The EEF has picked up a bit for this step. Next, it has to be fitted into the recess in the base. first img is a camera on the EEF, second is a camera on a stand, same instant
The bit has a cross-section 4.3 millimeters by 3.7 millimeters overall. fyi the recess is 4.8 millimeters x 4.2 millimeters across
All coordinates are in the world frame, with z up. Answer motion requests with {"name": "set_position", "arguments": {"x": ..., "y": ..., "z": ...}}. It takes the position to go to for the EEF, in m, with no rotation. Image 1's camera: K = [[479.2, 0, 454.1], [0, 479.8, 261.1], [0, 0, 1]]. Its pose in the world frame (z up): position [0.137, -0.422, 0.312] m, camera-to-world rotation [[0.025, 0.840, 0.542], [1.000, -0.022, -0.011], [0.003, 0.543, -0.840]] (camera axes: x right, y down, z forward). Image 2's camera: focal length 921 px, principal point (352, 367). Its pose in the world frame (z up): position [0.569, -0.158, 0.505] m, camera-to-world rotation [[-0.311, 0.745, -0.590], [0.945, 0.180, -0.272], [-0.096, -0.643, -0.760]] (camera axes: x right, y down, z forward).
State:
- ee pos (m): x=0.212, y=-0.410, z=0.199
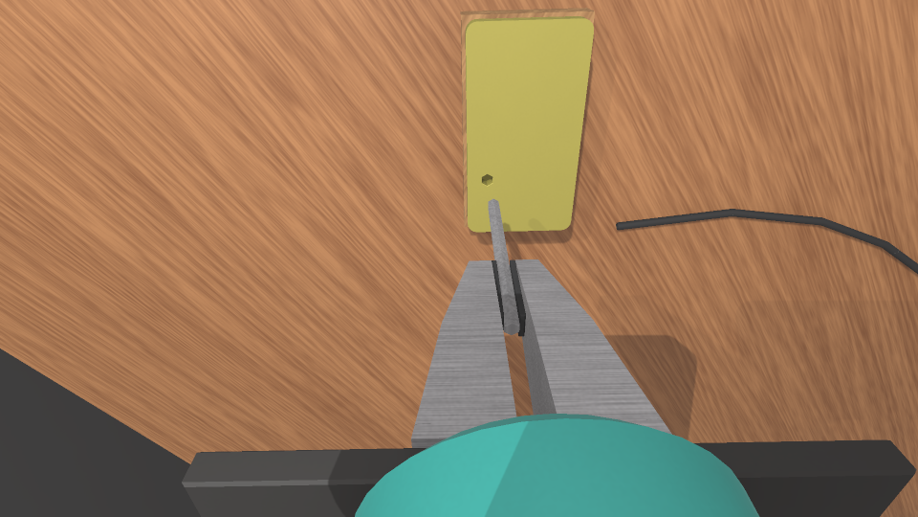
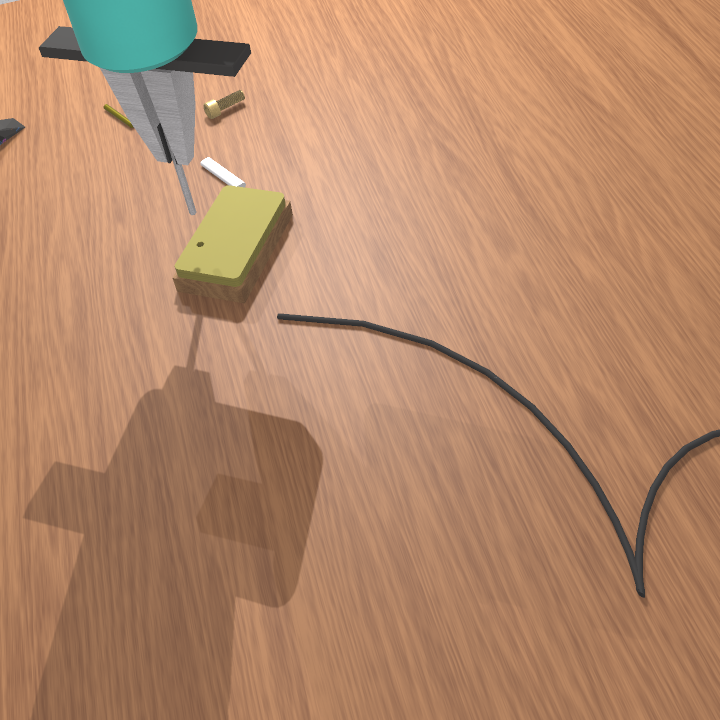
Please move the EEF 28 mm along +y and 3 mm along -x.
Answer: {"name": "set_position", "arguments": {"x": 0.209, "y": -0.382, "z": 0.199}}

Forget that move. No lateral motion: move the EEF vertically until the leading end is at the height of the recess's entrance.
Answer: {"name": "set_position", "arguments": {"x": 0.212, "y": -0.410, "z": 0.176}}
